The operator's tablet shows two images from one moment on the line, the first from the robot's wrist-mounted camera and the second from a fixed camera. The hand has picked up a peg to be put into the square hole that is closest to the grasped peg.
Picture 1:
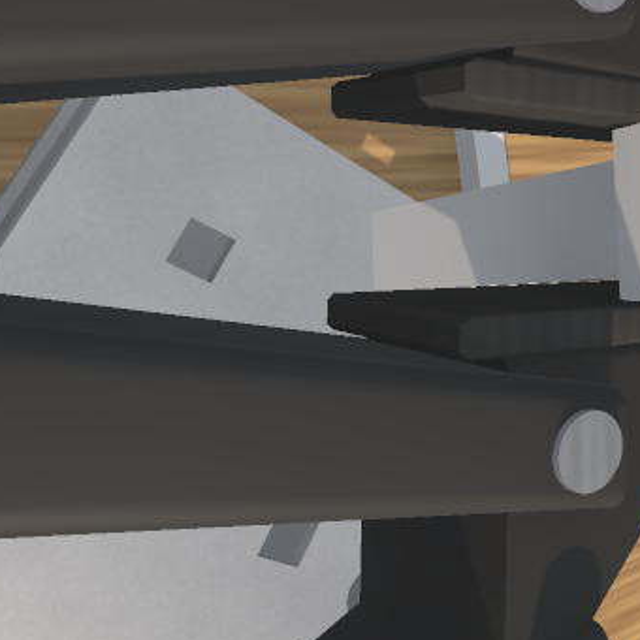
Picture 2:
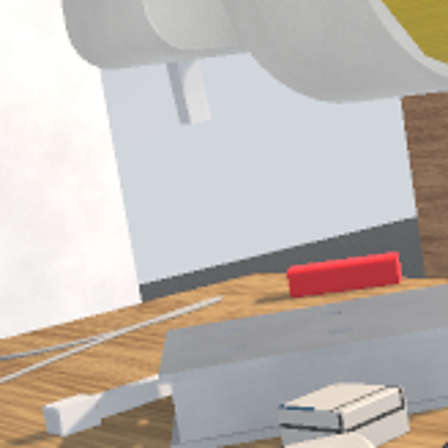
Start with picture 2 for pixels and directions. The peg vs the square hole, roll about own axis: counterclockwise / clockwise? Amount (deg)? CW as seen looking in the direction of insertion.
Counterclockwise, 28°

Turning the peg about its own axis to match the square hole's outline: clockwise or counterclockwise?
Clockwise

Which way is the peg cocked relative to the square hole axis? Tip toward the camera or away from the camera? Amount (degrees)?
Away, 6°

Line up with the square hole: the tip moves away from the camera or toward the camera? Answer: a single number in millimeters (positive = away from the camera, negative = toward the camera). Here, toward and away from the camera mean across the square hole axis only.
7.2

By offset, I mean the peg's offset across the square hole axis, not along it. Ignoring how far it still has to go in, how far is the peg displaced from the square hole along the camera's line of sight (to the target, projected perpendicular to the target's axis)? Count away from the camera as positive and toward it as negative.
-7.2 mm

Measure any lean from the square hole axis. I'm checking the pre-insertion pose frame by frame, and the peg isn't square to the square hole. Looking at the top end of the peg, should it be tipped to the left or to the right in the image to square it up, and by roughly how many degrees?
To the right, about 4°
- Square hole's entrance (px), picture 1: (201, 250)
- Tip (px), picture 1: (410, 251)
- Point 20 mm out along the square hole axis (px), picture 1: (245, 256)
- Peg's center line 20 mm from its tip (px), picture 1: (512, 238)
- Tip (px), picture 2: (196, 121)
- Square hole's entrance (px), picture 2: (235, 348)
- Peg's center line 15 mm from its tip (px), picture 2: (185, 78)
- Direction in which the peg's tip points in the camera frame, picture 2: [0.20, 0.94, 0.28]
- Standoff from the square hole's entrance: 82.1 mm
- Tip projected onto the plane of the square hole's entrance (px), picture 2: (235, 352)
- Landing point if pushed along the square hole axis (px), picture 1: (161, 229)

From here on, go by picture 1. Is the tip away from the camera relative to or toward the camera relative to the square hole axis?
Toward

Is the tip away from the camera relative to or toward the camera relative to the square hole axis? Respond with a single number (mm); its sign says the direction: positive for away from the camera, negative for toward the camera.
-6.7
